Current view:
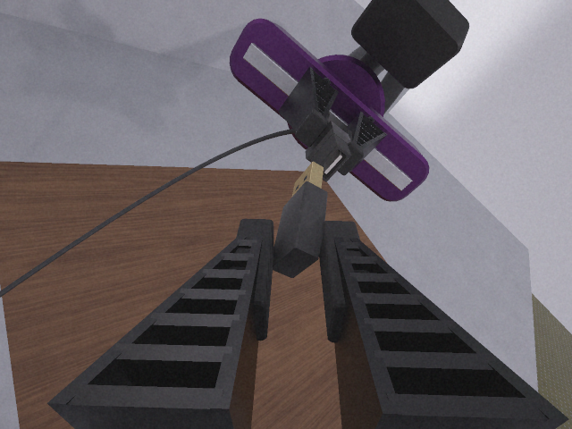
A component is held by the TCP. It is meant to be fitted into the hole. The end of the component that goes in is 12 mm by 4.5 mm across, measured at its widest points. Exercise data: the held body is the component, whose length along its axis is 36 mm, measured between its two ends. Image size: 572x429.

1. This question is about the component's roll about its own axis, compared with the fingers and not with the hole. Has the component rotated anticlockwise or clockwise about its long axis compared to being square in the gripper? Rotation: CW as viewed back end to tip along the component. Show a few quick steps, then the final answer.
Across its tip, its midline runs from (303, 172) to (314, 178)
Square in the fingers, that would run from (302, 174) to (315, 175)
So it's rolled about 28° clockwise
Final answer: Clockwise
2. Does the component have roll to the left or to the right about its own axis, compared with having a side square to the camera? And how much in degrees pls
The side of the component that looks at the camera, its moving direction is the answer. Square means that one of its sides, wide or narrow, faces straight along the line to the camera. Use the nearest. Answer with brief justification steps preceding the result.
Across its tip, its midline runs from (303, 172) to (314, 178)
Square to the camera, that would run from (302, 174) to (315, 176)
So it's rolled about 25° to the right
Final answer: Right, 25°
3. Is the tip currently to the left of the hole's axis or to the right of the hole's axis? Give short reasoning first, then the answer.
Tip at (308, 175), hole at (331, 164)
Gap along the axis ≈ 17.3 mm
Pushed straight in, it lands at (306, 154)
Its miss has a component of 22.6 px to the left
Scale that way ≈ 2.53 px/mm
Offset = 22.6 / 2.53 = 8.9 mm
Final answer: Left
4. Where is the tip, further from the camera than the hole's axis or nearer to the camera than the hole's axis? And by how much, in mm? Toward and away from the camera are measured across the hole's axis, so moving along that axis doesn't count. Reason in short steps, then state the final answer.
Tip at (308, 175), hole at (331, 164)
Gap along the axis ≈ 17.3 mm
Pushed straight in, it lands at (306, 154)
Its miss has a component of 14.4 px nearer to the camera
Scale that way ≈ 2.3 px/mm
Offset = 14.4 / 2.3 = 6.3 mm
Final answer: Nearer, 6.3 mm
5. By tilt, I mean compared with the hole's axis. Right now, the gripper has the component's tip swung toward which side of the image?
Right
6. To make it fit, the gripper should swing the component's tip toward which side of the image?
Left
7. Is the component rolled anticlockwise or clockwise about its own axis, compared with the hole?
Anticlockwise
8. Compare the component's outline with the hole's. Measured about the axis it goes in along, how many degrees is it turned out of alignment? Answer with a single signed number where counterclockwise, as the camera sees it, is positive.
+6 degrees
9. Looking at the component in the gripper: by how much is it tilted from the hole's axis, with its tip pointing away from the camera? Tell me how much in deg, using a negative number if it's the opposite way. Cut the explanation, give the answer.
-11
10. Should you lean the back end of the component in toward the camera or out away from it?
toward
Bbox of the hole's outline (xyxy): [316, 148, 347, 179]
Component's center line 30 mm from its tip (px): (296, 245)
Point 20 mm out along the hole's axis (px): (337, 189)
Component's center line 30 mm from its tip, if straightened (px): (313, 228)
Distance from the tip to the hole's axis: 10.9 mm
